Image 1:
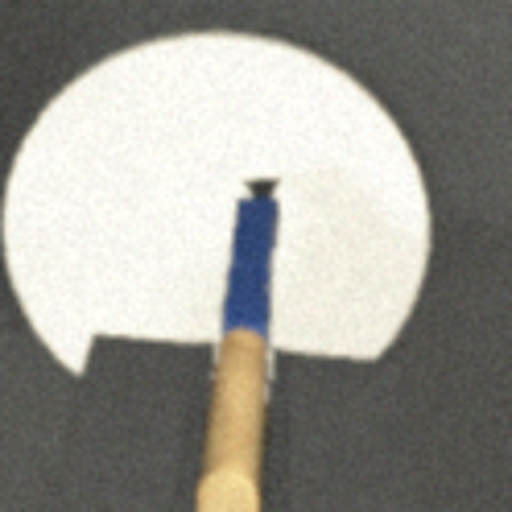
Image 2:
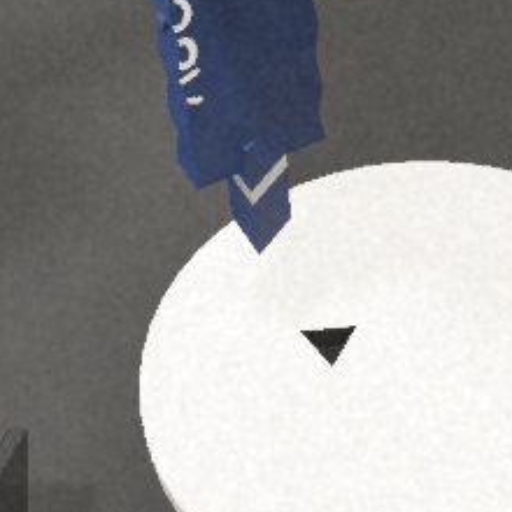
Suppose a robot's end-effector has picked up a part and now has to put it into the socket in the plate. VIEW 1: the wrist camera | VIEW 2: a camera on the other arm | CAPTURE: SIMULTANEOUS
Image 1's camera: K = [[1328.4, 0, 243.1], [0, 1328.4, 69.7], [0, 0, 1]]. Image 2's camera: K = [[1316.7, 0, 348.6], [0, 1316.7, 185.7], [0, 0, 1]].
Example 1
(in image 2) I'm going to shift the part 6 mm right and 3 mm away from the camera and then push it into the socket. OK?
No. Tilt the part's rear end 2° away from the camera, pivoting on its tip. Twist it 6° counterclockwise, as seen from its rear end. Then make that move, and slide it straight in.

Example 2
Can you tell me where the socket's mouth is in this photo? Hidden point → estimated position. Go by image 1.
(262, 189)

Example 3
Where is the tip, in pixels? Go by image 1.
(258, 208)

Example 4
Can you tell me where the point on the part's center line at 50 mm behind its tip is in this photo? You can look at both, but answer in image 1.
(238, 418)

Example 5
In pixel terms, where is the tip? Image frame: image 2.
(261, 231)

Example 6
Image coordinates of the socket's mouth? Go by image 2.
(329, 341)

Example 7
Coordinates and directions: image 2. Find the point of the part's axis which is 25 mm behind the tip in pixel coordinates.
(238, 38)

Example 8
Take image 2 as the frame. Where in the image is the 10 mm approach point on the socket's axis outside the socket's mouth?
(325, 282)

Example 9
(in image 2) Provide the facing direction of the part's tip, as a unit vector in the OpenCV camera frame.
[0.03, 0.70, 0.71]

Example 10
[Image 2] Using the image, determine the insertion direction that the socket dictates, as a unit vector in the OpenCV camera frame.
[0.04, 0.73, 0.69]

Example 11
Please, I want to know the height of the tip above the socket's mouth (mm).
22 mm

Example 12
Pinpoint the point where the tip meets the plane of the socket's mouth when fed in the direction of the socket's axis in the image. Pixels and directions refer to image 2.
(278, 368)

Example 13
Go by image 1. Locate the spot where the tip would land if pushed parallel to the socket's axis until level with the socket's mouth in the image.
(259, 147)

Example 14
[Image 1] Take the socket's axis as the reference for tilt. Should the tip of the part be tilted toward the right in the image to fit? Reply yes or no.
no

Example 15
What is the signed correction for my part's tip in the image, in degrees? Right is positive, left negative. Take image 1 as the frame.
-2°
